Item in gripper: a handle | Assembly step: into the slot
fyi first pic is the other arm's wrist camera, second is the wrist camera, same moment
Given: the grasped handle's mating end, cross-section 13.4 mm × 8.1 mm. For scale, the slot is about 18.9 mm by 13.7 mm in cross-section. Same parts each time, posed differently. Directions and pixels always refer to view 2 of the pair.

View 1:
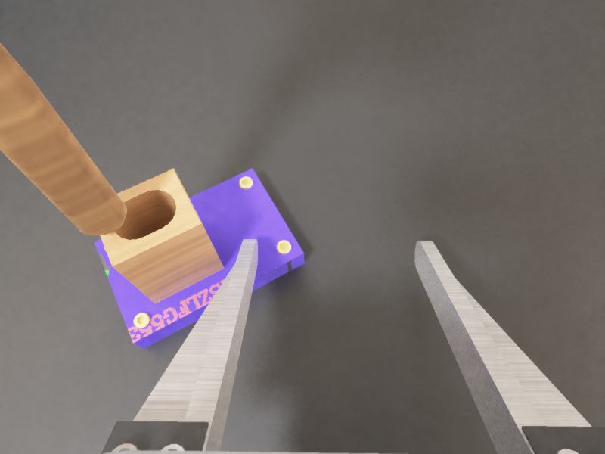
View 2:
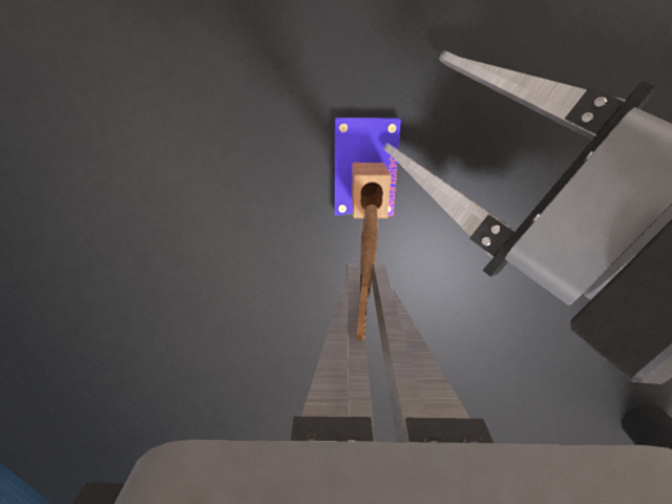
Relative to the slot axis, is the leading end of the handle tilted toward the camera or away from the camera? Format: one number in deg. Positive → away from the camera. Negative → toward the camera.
2
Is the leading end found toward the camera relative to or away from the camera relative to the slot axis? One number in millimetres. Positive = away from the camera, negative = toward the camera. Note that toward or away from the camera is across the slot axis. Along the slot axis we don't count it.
9.1

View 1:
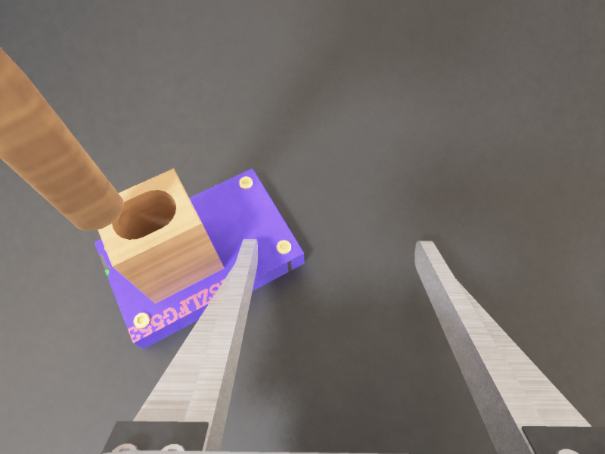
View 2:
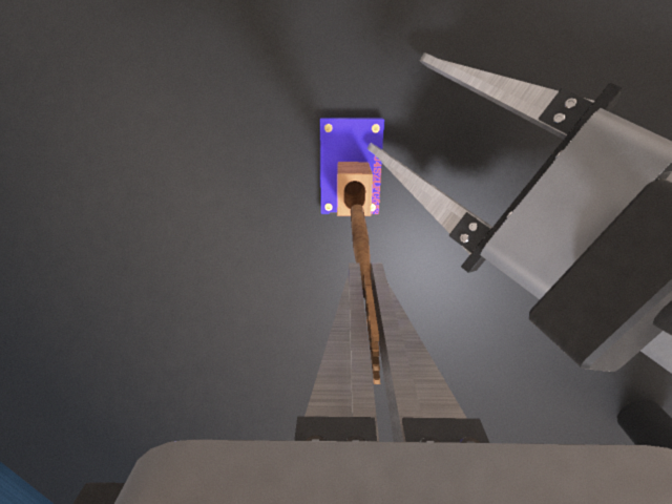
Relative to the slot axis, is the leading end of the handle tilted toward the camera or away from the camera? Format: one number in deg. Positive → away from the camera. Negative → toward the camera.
0
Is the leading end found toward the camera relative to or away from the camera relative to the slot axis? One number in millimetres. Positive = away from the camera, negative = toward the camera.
8.8
